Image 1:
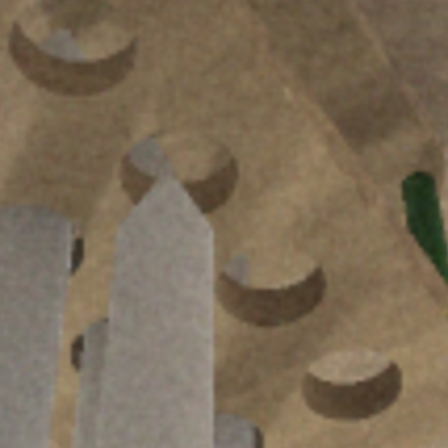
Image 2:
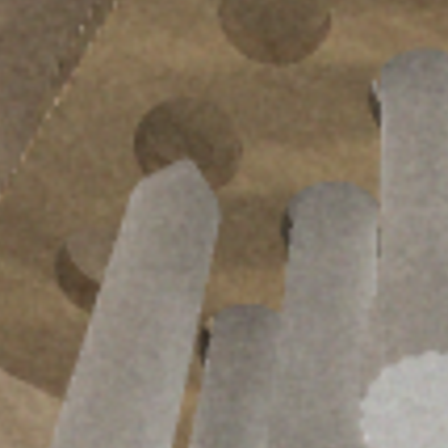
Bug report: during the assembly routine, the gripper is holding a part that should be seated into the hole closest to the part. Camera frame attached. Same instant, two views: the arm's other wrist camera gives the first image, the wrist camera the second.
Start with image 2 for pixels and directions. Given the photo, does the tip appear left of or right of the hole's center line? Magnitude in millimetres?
right, 0.3 mm
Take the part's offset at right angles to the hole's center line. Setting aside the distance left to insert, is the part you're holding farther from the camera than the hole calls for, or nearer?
Farther
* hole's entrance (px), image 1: (179, 174)
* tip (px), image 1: (167, 185)
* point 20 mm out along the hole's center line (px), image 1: (174, 314)
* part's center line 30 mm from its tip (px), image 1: (157, 415)
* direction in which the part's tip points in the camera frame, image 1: [-0.13, -0.56, 0.82]
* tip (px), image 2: (185, 168)
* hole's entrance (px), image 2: (188, 147)
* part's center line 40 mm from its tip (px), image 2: (117, 426)
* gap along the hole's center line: 2.3 mm
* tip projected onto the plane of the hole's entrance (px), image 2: (188, 157)
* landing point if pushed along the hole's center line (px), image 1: (168, 170)
